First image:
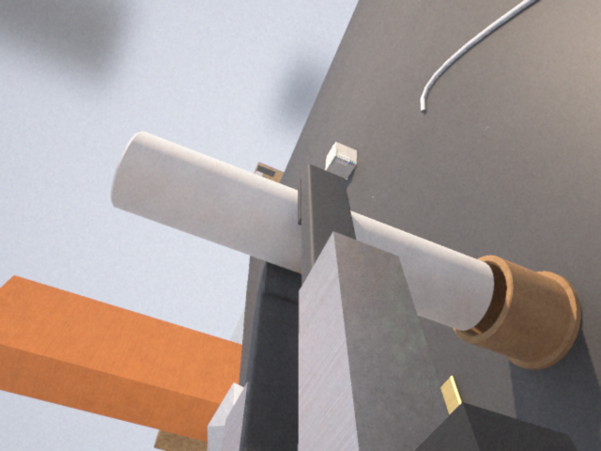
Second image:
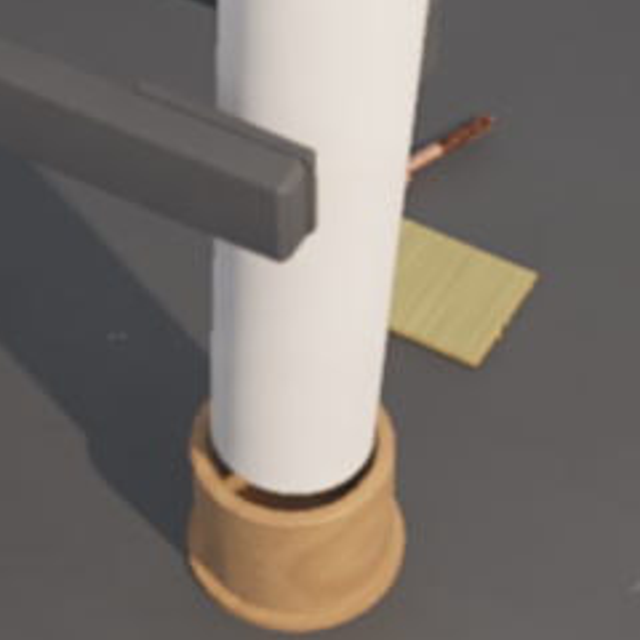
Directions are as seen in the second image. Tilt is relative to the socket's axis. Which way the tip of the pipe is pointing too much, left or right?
It points too much to the left.

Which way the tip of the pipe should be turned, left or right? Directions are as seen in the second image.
It should be turned to the right.
